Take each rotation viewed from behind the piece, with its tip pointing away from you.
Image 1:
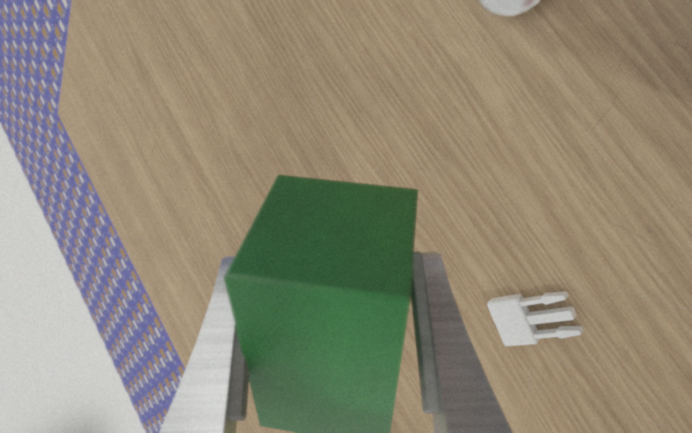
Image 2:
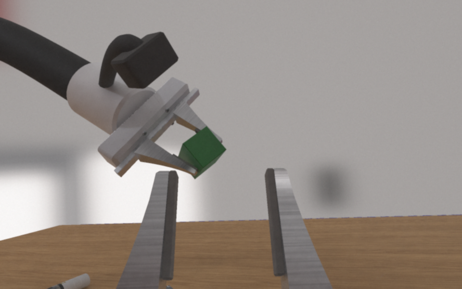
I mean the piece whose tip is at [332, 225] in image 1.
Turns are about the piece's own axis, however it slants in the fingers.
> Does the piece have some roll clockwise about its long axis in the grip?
no
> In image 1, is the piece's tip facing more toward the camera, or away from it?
toward
